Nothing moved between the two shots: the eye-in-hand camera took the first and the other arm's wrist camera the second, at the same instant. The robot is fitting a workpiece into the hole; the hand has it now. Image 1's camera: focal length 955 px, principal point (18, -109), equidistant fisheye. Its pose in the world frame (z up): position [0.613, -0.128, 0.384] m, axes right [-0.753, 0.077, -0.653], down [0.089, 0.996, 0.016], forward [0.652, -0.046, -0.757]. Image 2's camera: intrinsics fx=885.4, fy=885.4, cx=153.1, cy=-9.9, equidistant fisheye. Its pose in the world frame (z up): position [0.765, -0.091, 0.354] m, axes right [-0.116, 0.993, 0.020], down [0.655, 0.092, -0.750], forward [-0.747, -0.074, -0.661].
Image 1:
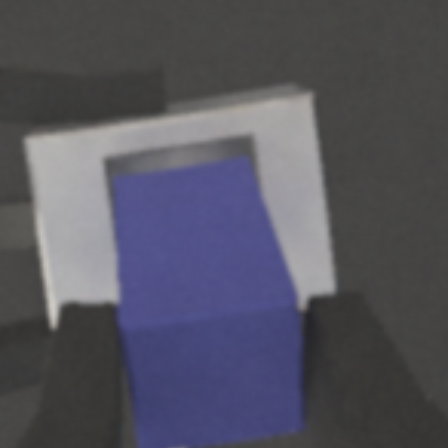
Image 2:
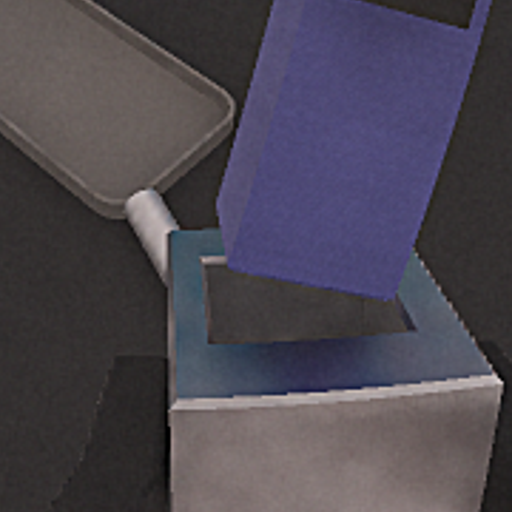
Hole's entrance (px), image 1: (188, 219)
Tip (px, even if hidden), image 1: (188, 223)
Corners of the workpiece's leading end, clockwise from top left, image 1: (118, 178), (243, 158), (254, 265), (135, 284)
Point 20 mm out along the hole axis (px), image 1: (193, 243)
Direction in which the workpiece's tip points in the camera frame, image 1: [0.08, -0.13, 0.99]
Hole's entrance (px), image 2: (299, 292)
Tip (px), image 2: (297, 254)
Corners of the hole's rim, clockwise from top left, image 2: (204, 259), (367, 250), (410, 328), (214, 341)
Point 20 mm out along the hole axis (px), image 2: (303, 161)
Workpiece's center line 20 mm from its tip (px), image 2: (340, 121)
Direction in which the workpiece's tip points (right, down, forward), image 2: [-0.25, 0.96, 0.11]
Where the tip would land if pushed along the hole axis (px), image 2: (296, 293)
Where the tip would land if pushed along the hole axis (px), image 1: (186, 216)
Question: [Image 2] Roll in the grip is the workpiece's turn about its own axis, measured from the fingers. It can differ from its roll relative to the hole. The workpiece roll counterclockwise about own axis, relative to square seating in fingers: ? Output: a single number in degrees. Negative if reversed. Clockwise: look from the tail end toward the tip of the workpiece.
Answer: +8.6
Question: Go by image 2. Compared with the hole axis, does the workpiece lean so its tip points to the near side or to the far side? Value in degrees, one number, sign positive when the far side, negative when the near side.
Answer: -3.3
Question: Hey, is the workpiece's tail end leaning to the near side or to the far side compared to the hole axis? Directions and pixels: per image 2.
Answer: Far side
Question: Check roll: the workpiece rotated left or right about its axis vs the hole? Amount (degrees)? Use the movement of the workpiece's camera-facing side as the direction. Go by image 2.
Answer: 0.0 degrees
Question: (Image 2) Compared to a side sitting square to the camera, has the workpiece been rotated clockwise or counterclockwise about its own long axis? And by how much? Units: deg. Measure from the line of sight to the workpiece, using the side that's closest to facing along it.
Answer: 15.5 degrees counterclockwise
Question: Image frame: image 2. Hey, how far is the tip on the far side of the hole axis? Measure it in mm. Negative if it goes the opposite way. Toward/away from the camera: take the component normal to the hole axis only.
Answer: -0.3
